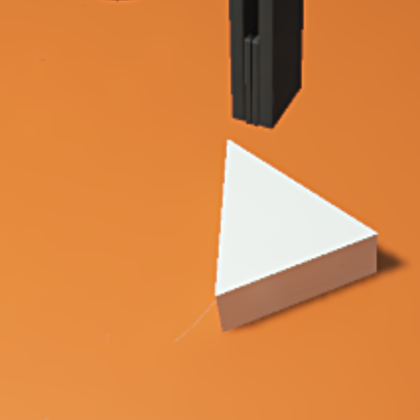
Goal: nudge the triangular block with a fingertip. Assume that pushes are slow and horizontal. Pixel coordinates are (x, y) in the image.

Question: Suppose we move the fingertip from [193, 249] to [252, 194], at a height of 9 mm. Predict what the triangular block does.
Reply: It slides, and turns clockwise by about 25° (seen from above).
